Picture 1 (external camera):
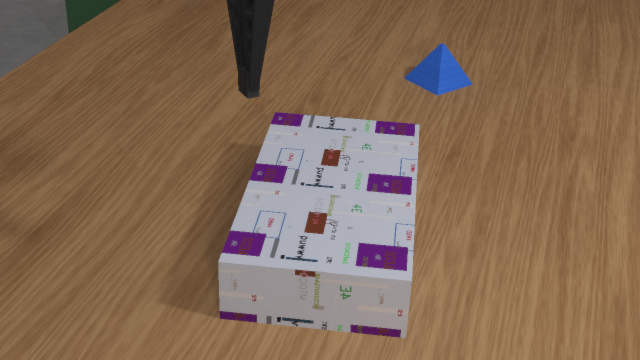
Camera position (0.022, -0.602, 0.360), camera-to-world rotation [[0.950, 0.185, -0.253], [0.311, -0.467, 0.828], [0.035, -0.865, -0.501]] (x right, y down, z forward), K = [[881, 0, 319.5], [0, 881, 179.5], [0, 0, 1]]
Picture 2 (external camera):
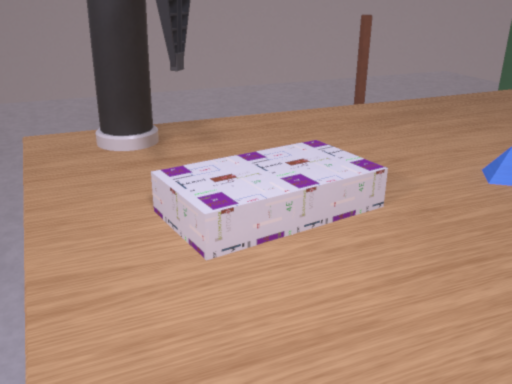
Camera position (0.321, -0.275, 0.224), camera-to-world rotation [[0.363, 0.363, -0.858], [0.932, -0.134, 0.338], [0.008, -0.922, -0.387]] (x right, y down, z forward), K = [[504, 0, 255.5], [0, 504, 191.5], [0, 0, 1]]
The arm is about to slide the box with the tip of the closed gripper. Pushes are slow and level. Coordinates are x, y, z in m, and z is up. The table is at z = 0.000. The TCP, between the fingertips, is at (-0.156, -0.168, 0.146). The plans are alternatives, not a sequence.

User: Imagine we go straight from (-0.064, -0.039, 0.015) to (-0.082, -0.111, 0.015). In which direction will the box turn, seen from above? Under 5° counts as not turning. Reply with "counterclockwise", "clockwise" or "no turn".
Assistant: clockwise

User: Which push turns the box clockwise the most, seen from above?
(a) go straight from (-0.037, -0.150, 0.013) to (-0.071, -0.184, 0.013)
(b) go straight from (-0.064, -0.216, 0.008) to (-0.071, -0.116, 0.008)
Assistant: (a)

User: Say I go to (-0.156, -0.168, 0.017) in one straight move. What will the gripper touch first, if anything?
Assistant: The box

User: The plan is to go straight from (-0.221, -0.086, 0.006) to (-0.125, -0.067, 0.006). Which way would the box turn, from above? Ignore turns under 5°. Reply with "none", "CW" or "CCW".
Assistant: CW

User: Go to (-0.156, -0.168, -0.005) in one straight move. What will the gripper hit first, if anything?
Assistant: The box

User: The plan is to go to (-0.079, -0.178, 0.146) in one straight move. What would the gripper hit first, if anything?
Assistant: Nothing
